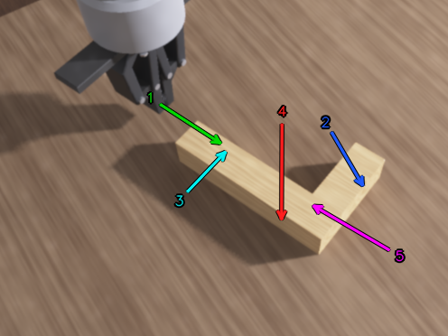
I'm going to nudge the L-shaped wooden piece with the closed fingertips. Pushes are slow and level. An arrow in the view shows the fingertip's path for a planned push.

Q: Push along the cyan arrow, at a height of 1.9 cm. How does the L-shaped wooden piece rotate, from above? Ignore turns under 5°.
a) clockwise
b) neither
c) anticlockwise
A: a
